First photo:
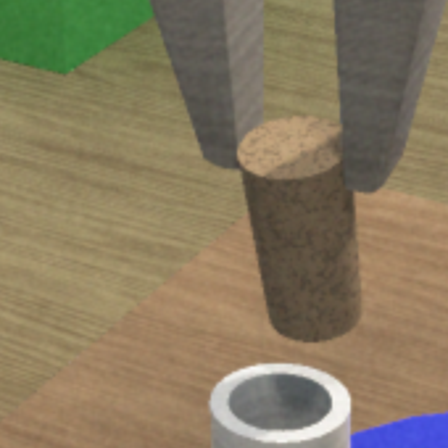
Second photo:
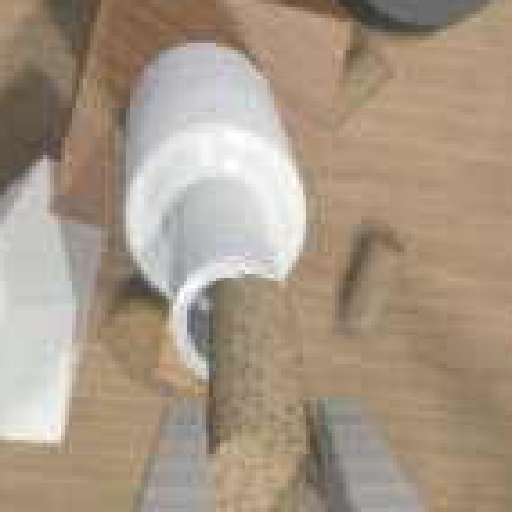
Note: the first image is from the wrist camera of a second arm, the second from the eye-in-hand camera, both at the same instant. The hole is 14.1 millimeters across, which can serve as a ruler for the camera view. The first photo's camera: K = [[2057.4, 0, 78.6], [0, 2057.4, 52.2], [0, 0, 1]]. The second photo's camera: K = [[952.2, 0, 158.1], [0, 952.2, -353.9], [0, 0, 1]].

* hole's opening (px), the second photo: [230, 322]
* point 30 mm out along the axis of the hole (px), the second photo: [251, 469]
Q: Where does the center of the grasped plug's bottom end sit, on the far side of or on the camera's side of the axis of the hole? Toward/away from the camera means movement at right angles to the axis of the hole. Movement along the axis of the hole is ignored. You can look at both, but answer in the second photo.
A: camera's side
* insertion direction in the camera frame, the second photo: [-0.01, 0.08, 1.00]
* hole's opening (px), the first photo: [280, 401]
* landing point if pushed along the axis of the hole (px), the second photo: [244, 274]
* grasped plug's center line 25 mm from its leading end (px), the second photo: [262, 469]
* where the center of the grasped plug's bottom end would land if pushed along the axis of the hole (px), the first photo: [315, 377]
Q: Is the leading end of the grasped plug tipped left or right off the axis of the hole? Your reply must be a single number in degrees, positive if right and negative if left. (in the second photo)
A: 5
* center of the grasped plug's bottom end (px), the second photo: [252, 313]
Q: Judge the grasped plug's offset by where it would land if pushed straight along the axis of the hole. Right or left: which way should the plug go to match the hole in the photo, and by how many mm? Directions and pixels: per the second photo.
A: Left, 3 mm
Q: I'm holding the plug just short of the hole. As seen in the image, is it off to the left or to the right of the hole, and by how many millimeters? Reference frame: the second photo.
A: To the right, 3 mm
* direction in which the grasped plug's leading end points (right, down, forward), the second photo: [0.05, -0.08, 1.00]
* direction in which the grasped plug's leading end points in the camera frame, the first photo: [0.16, 0.85, 0.50]
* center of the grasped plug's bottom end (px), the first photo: [315, 312]
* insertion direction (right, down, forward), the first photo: [0.05, 0.91, 0.40]
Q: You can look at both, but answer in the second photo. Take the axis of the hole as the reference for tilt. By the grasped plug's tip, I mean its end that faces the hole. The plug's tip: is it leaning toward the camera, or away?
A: toward
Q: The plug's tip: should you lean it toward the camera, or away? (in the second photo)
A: away
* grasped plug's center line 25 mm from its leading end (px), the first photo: [295, 159]
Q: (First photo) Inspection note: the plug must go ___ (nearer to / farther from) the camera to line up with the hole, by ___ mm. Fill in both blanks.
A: Nearer to, 6 mm
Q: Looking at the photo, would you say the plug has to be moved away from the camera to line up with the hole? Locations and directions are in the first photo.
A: No
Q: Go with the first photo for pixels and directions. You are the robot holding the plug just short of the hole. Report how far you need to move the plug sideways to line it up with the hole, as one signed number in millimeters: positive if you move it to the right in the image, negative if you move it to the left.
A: -5 mm
